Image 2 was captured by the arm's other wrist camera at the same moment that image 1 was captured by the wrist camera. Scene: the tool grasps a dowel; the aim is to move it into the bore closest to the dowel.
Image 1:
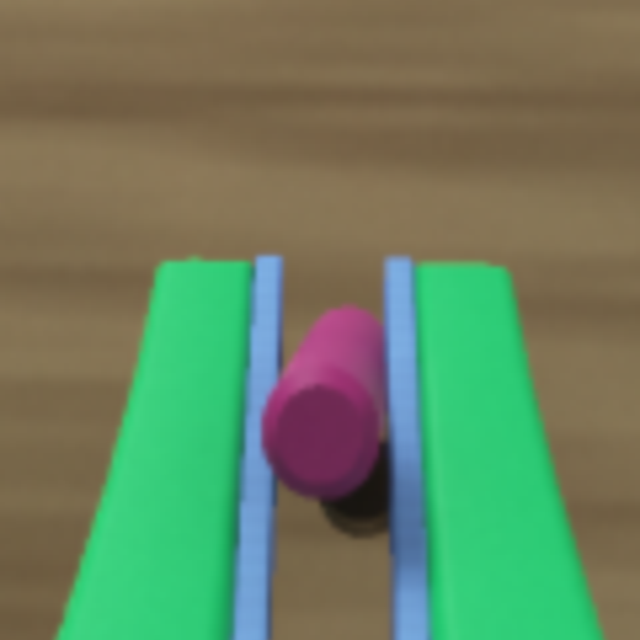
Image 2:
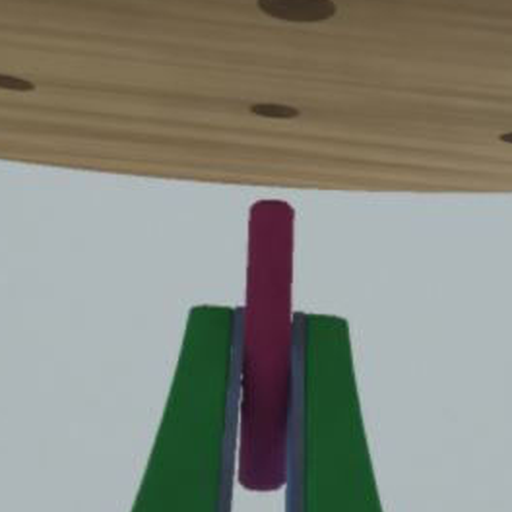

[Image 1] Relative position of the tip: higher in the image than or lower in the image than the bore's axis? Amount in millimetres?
Higher, 7.6 mm

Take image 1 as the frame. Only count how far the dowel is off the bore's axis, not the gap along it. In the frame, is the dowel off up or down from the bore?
up

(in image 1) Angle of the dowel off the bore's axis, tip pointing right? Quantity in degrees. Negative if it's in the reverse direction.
3

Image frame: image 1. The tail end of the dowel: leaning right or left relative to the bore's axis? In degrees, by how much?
Left, 3°

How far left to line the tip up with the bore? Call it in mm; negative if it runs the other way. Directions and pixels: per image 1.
-0.9

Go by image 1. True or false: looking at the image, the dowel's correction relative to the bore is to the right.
True

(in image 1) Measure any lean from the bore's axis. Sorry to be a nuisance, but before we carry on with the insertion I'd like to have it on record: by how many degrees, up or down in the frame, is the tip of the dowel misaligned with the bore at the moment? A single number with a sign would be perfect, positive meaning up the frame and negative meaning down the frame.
+4°

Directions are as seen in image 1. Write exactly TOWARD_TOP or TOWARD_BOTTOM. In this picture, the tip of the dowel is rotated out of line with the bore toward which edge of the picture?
TOWARD_TOP
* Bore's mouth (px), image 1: (362, 485)
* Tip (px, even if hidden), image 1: (349, 356)
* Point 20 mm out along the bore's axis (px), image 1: (367, 514)
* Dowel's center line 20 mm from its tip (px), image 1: (333, 397)
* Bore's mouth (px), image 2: (274, 111)
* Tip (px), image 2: (272, 203)
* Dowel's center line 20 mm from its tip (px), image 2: (266, 369)
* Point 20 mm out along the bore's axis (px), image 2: (258, 287)
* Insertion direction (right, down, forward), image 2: [0.08, -0.99, 0.12]
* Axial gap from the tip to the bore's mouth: 9.4 mm
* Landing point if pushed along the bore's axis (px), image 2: (278, 128)
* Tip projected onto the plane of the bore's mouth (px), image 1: (348, 353)

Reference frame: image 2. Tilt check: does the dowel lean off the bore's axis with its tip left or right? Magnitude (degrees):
Left, 3°

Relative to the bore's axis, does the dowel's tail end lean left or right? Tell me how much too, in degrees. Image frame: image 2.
Right, 3°

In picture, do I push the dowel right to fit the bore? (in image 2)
No

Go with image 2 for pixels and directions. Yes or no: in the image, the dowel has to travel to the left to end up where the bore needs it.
Yes

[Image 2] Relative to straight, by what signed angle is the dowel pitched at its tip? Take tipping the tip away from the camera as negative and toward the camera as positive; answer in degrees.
-4°

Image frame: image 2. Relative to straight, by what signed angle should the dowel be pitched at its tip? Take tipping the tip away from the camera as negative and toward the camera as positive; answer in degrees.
+4°
